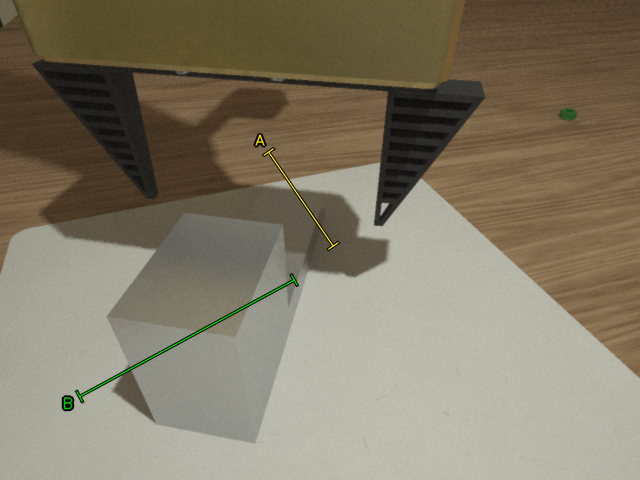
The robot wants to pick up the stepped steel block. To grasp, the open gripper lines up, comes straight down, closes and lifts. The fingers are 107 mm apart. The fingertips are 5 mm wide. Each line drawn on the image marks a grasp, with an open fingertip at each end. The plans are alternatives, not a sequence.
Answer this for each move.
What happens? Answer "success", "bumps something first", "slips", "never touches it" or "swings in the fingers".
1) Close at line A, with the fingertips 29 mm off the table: never touches it
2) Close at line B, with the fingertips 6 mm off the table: bumps something first
